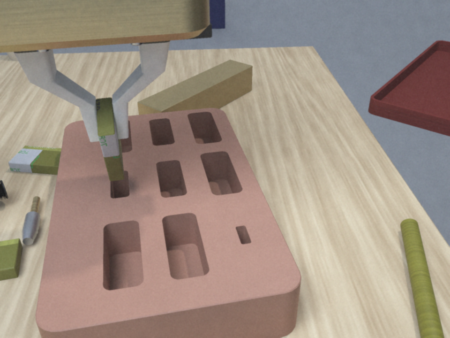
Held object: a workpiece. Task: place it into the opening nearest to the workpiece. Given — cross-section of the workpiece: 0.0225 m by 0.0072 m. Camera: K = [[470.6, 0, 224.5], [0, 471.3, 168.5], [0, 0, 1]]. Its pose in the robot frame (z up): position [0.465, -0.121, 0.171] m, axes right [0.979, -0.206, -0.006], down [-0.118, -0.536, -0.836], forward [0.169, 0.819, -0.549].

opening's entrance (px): (119, 183)
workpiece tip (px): (115, 162)
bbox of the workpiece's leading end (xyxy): [107, 144, 124, 181]
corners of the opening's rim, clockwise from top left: (110, 172), (127, 170), (129, 196), (110, 198)
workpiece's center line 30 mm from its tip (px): (106, 123)
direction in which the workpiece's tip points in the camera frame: [-0.05, 0.58, 0.81]
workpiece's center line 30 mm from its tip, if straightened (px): (107, 108)
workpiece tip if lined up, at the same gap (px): (115, 158)
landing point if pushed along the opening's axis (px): (119, 188)
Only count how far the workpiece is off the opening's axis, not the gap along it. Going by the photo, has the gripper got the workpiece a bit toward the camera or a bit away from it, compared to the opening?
A bit toward the camera, 4 mm.
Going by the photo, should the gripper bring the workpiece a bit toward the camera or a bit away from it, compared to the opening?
A bit away from the camera, 4 mm.
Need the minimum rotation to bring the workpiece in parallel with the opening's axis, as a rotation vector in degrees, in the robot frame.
[-21, 1, 0]
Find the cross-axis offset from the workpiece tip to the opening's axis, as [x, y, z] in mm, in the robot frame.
[0.0, 4.2, 0.0]
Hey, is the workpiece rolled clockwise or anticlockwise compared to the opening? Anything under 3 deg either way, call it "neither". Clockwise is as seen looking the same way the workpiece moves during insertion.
neither
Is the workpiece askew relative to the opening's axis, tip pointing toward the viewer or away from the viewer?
away
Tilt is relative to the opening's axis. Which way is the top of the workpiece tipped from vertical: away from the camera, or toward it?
toward
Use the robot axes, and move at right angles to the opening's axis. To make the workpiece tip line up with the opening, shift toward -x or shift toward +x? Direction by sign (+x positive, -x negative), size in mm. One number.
0
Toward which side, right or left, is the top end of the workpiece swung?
left
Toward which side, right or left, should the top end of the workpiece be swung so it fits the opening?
right
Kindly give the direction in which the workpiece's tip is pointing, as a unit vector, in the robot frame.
[0.02, 0.36, -0.93]
